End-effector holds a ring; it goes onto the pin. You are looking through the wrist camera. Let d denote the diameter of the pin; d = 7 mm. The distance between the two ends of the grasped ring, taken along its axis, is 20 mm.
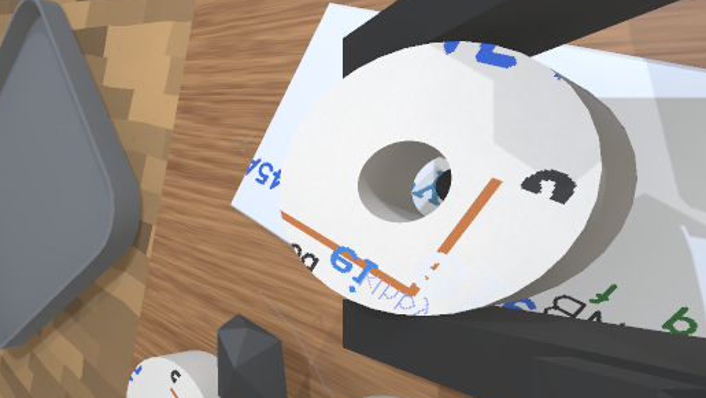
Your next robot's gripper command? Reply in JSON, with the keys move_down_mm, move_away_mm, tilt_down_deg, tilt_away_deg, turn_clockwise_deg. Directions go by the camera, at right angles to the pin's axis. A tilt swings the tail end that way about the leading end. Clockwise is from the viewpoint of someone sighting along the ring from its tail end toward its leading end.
{"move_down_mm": -0.7, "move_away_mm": -0.5, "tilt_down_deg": 0, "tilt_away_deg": 0, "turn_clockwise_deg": 0}
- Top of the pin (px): (458, 185)
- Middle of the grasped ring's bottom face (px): (453, 188)
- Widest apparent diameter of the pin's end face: 48 px
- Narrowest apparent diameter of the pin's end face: 38 px
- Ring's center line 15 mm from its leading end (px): (416, 184)
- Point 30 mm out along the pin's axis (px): (376, 174)
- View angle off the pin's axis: 19°
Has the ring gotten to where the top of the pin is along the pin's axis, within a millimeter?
Yes
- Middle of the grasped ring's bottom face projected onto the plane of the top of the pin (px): (454, 188)
